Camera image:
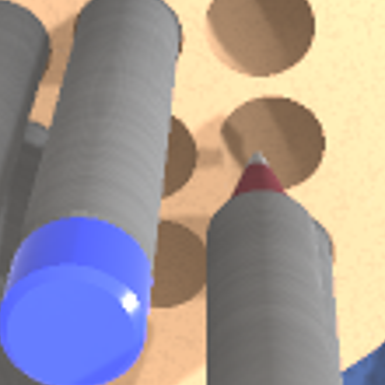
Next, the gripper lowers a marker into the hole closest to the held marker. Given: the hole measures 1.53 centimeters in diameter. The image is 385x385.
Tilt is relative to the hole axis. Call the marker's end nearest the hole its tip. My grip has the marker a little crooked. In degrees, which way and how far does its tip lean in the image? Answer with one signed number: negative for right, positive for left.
2°

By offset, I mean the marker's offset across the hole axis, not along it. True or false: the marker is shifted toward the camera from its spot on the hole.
False

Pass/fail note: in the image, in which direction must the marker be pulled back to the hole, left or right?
Right

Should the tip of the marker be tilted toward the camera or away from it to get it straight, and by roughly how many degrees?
Away from the camera, 2°

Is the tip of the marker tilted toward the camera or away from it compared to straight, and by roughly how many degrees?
Toward the camera, 2°

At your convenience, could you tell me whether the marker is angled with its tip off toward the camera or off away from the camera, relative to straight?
Toward
